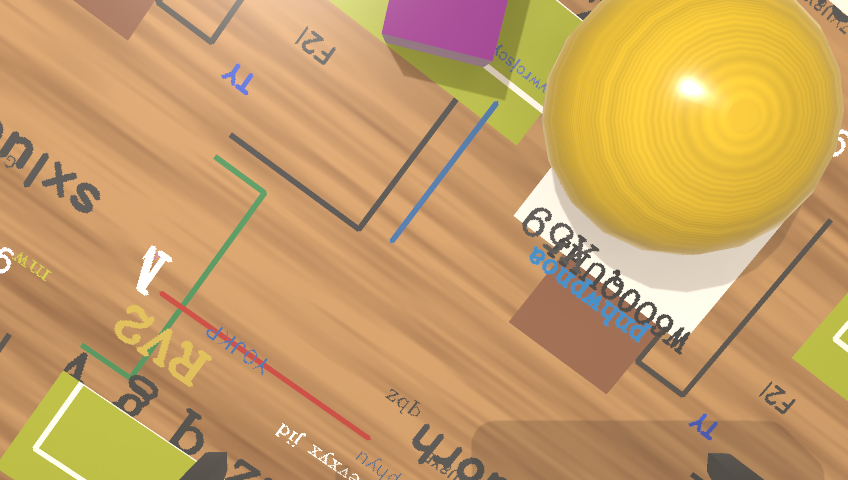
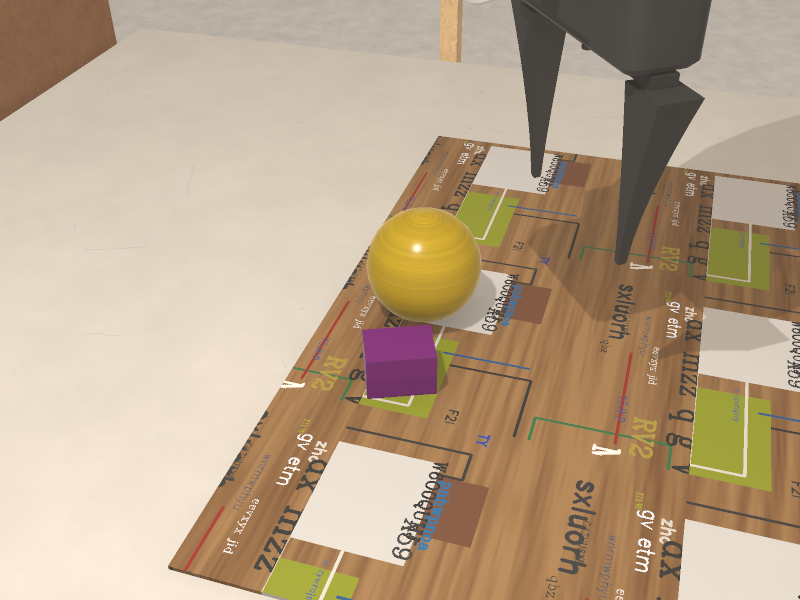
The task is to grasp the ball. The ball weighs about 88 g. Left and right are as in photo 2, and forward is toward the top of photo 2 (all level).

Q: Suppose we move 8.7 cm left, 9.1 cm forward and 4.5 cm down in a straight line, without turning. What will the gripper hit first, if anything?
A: The ball
